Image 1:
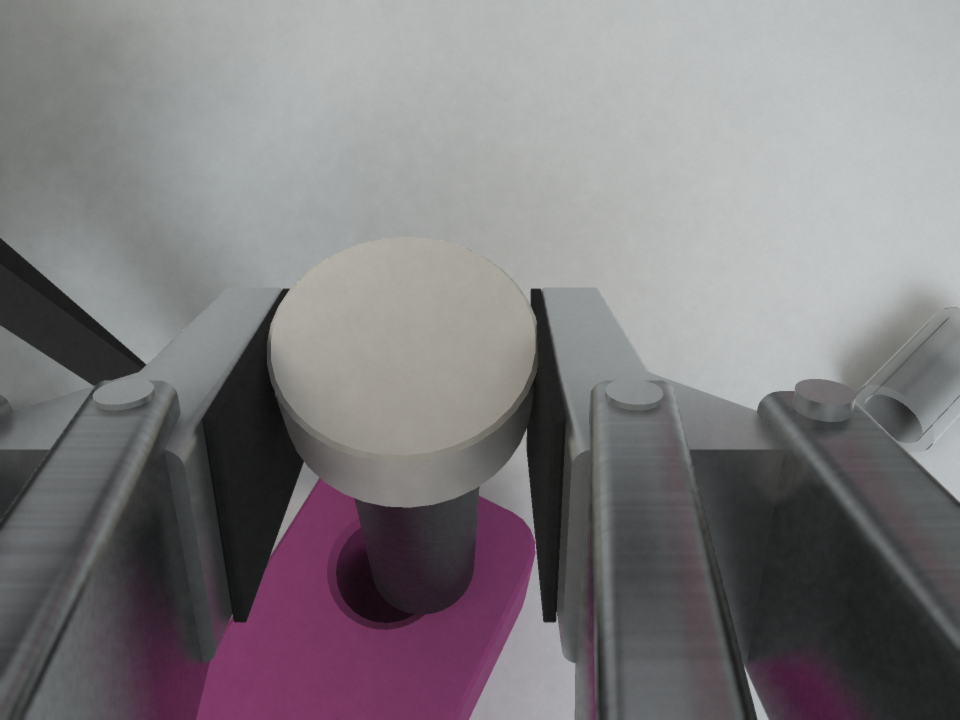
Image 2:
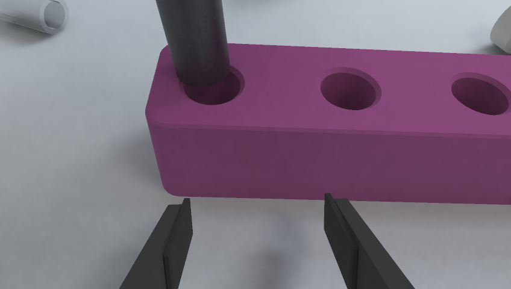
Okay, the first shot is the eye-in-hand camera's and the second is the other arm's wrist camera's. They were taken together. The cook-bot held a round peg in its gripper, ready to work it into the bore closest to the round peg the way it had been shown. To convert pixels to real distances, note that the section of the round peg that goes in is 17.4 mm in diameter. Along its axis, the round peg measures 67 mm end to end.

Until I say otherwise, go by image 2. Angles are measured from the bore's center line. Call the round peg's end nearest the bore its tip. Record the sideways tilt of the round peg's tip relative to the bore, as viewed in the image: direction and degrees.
Right, 6°
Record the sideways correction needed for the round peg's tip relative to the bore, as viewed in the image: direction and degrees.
Left, 6°
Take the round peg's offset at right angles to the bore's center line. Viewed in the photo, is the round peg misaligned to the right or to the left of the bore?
Left
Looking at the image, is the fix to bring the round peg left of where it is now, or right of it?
The fix is to bring it right.
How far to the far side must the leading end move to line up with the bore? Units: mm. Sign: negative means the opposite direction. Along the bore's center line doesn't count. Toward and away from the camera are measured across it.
-5.5
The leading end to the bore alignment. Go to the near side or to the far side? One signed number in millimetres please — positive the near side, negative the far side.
5.5
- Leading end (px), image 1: (423, 563)
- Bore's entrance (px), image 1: (387, 567)
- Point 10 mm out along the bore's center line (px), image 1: (381, 552)
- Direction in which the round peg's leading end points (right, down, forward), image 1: [-0.03, 0.55, 0.84]
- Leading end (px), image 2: (203, 68)
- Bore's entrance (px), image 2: (212, 82)
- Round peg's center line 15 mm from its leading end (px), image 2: (194, 27)
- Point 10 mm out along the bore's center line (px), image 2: (210, 55)
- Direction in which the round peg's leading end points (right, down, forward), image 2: [0.05, 0.62, 0.78]
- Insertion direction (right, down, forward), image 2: [-0.05, 0.64, 0.77]
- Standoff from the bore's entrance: 1.1 mm
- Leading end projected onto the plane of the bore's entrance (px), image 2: (203, 71)
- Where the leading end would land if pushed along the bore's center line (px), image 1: (423, 564)
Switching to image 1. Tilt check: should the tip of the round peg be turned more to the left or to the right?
right
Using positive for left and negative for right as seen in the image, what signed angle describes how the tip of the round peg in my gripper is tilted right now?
2°
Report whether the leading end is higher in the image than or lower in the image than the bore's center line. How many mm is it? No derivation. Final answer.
0.4 mm higher
